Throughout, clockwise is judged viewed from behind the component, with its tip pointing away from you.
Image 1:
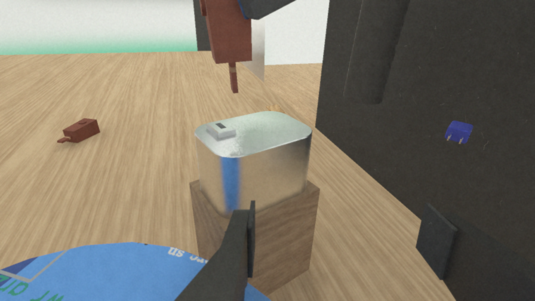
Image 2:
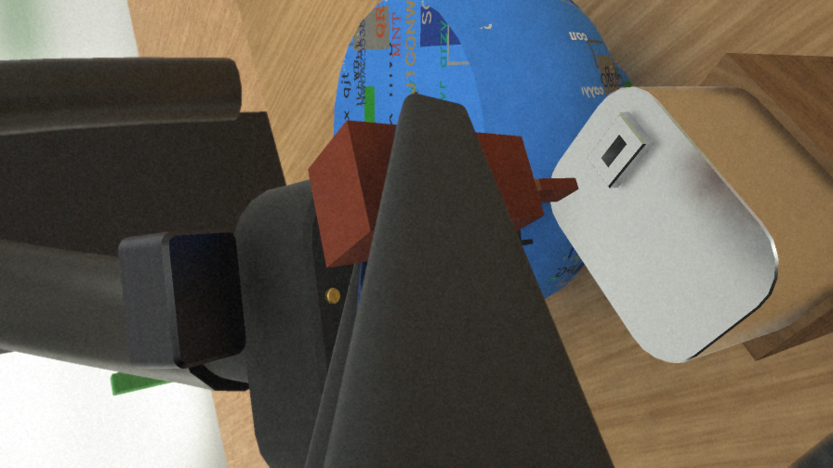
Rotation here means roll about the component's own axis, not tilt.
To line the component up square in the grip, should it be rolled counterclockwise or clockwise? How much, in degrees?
27° counterclockwise
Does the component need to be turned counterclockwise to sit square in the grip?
Yes
